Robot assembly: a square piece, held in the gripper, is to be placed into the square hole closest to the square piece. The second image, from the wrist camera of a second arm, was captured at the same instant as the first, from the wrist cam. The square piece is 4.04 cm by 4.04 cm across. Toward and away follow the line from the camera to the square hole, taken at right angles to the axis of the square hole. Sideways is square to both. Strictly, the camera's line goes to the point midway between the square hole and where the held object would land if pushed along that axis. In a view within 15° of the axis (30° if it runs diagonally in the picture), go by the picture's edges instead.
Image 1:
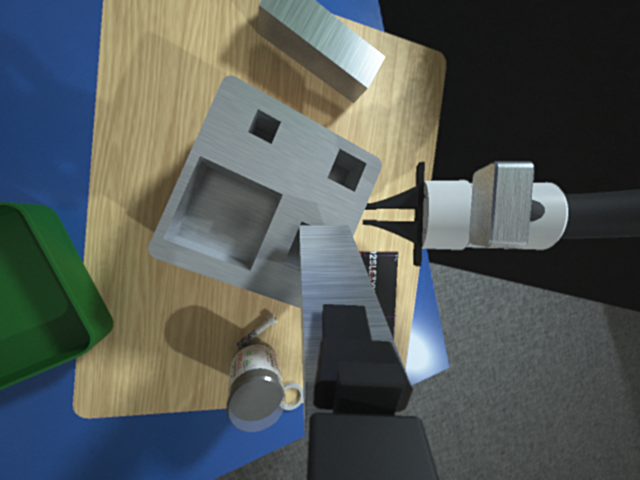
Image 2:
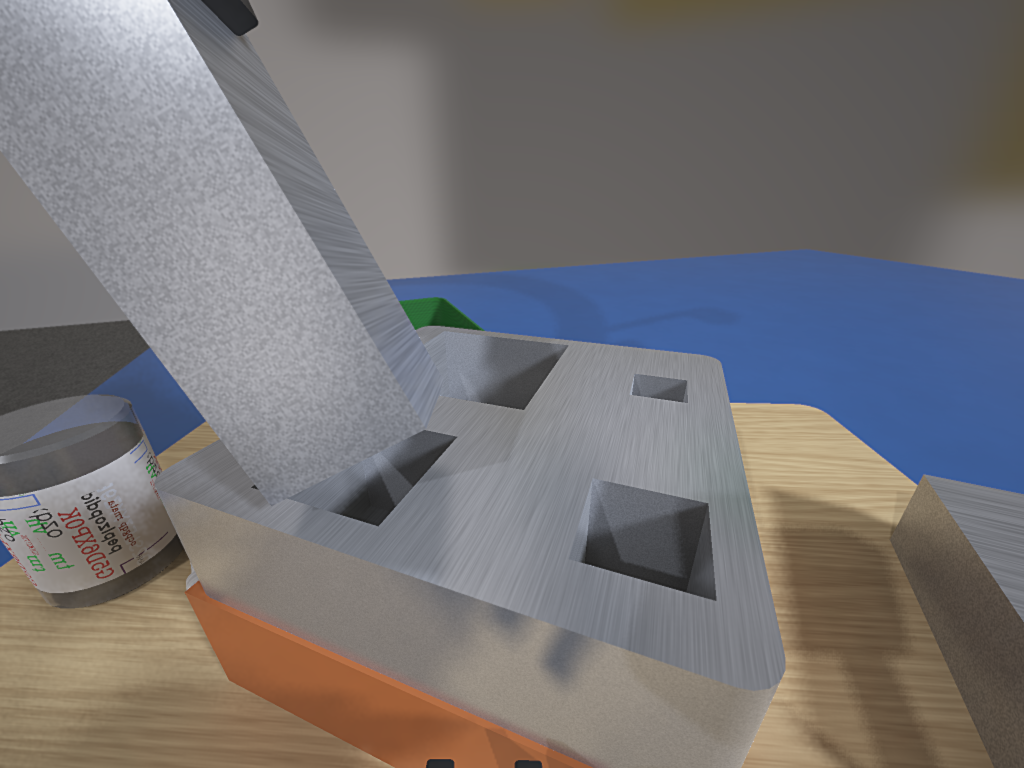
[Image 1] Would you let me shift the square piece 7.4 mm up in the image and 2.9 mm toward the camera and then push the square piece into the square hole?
No. That move goes the wrong way. Swing the square piece's back end 27° up in the image, pivoting on its tip. Turn it 26° clockwise, as seen from its back end. Move the square piece 7.4 mm down in the image and 2.9 mm toward the camera. Then slide it straight in.
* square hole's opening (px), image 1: [313, 251]
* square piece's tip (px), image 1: [323, 246]
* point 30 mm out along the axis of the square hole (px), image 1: [322, 256]
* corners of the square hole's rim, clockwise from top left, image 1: [301, 221], [342, 239], [324, 281], [283, 264]
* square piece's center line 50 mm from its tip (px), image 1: [330, 284]
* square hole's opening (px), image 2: [363, 459]
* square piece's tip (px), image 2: [371, 433]
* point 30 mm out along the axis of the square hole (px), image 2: [344, 366]
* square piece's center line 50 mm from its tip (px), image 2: [260, 262]
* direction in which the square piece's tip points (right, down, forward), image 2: [0.45, 0.86, 0.25]
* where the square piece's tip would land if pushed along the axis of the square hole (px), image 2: [378, 470]
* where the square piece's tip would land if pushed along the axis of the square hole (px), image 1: [319, 245]

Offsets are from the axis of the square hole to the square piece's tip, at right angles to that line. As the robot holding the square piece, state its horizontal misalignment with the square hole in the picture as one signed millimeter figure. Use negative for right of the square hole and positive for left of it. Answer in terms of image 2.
-3.5 mm
